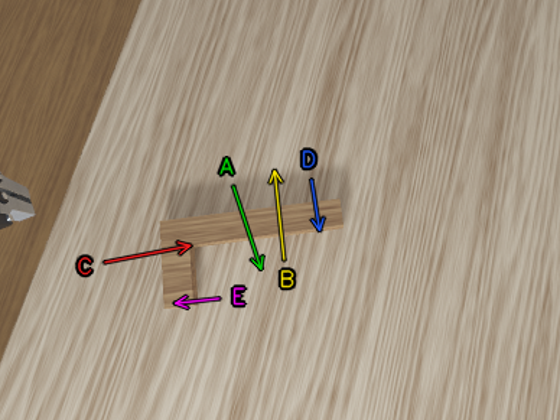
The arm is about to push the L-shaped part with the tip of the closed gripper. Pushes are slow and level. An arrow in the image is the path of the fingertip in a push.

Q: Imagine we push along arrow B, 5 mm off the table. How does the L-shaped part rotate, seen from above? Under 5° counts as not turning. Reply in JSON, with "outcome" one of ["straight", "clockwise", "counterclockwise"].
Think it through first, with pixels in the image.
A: The push goes from (284, 259) to (274, 170).
In the image, it goes mostly up.
The center of mass is at (235, 237).
The push's line passes right of the center of mass.
Pushing up, right of the center of mass, turns it counterclockwise.
Answer: {"outcome": "counterclockwise"}
